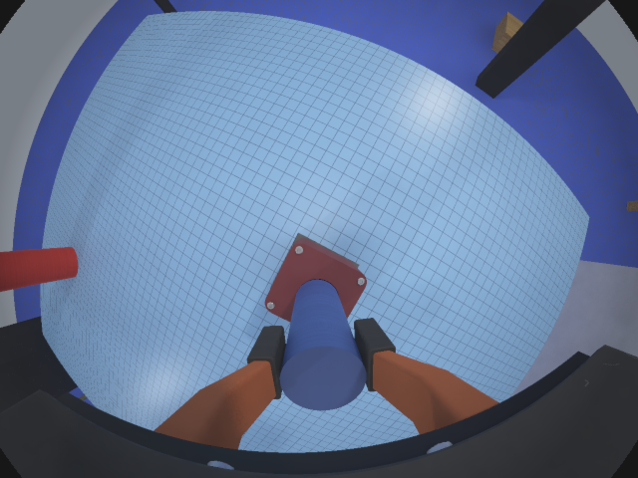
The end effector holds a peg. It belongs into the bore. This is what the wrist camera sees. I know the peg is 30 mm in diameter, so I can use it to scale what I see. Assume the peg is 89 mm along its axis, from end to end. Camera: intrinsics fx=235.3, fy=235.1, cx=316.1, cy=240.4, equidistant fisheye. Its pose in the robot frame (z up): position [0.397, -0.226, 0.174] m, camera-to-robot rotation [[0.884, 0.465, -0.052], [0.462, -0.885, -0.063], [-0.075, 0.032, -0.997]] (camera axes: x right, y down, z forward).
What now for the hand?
It's lined up and straight, so push it straight in.
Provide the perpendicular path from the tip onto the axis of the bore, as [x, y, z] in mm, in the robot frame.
[0.2, 0.0, 0.0]
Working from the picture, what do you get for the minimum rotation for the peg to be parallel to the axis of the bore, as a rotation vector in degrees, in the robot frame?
[0, 0, 0]
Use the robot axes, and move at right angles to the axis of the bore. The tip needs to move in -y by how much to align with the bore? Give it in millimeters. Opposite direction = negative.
0
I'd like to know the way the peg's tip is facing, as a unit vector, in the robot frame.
[-0.11, 0.00, -0.99]
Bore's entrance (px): [317, 299]
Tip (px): [317, 300]
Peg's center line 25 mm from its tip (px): [318, 313]
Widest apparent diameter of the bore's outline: 44 px
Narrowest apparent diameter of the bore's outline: 40 px
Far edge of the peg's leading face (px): [318, 319]
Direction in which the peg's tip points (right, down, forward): [-0.02, -0.08, 1.00]
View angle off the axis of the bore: 19°
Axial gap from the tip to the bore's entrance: 1 mm
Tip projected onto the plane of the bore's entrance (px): [317, 299]
